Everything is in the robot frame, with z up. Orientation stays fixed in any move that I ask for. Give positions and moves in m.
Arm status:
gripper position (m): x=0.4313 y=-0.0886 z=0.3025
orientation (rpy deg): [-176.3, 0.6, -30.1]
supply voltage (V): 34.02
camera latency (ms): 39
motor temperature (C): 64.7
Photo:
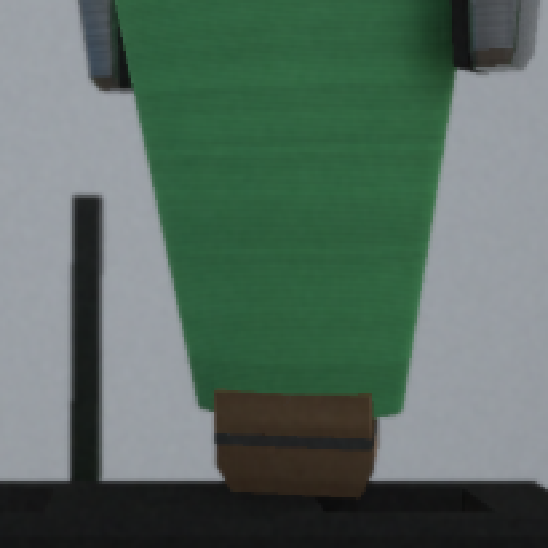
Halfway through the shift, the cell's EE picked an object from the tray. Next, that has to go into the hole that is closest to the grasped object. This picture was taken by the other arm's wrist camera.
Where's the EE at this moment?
x=0.4313 y=-0.0886 z=0.3025
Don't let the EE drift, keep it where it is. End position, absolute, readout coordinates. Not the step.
x=0.4313 y=-0.0886 z=0.3025
